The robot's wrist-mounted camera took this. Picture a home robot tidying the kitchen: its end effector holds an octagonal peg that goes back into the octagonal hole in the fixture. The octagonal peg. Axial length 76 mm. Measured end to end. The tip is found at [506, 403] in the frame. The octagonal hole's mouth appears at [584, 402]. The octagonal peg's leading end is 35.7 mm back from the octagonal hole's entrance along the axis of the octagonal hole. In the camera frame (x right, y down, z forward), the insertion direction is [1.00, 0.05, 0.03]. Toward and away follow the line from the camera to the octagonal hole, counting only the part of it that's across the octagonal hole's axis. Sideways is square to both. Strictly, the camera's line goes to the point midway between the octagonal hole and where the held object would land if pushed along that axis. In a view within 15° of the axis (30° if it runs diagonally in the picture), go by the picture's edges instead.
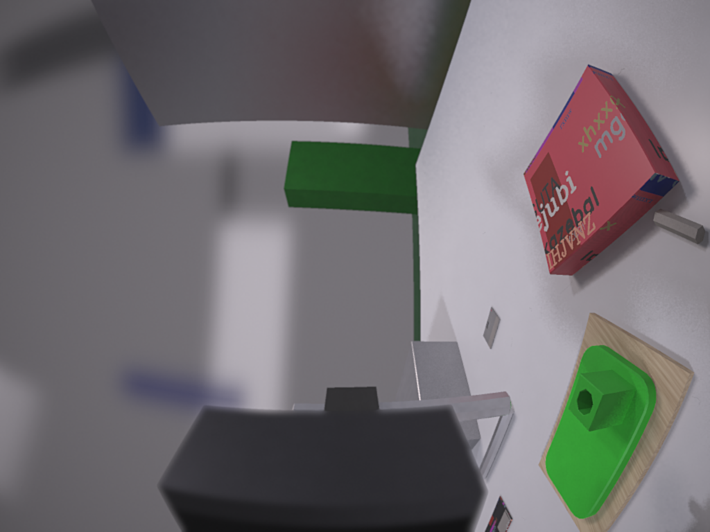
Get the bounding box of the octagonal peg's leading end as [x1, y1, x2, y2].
[501, 391, 511, 415]
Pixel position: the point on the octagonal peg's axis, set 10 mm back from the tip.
[481, 406]
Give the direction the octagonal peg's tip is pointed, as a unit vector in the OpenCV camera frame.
[1.00, -0.02, 0.01]
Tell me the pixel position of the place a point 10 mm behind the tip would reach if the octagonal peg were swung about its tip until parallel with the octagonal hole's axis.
[482, 405]
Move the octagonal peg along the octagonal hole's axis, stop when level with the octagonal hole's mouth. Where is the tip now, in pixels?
[580, 394]
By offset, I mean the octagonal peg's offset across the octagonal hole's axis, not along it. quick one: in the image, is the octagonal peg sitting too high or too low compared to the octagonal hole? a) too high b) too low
a
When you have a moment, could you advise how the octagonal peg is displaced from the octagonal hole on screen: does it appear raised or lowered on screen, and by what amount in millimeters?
Raised, 3 mm
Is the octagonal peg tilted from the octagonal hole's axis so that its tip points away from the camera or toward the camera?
toward
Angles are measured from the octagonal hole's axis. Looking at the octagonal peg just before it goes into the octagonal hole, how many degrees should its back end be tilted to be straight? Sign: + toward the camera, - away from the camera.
+3°
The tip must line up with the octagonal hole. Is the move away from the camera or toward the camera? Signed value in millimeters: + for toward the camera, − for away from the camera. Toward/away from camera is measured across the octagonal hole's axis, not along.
+3
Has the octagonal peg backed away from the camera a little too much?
Yes
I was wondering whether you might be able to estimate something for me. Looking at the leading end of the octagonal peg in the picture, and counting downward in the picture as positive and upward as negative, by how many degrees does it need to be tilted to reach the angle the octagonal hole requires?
+3°
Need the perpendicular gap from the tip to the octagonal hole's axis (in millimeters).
4
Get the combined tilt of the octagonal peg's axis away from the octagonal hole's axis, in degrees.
5
